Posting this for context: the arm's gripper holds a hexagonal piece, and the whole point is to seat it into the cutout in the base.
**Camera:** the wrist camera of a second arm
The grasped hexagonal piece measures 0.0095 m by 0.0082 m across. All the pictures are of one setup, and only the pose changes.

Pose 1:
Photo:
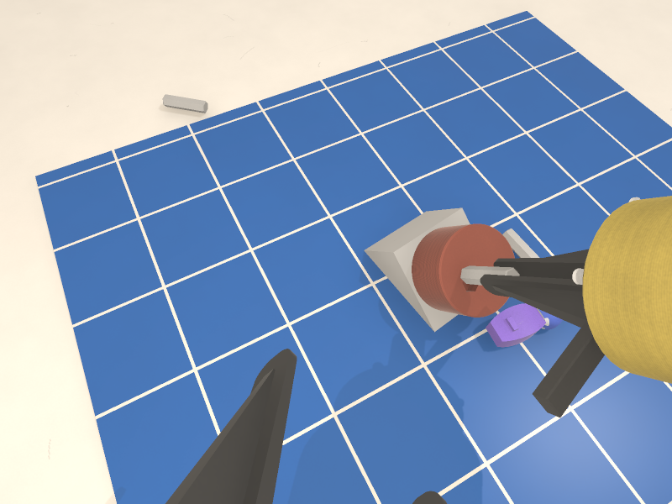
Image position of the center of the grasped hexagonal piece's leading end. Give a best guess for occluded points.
[467, 274]

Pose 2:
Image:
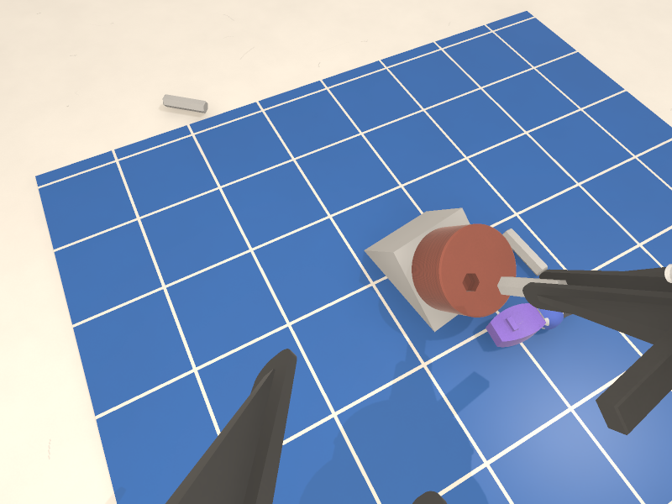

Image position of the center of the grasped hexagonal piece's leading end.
[504, 285]

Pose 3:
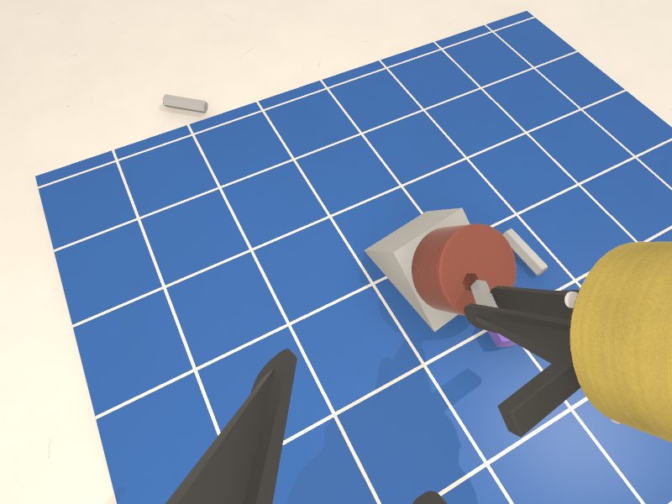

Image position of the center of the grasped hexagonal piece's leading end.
[479, 287]
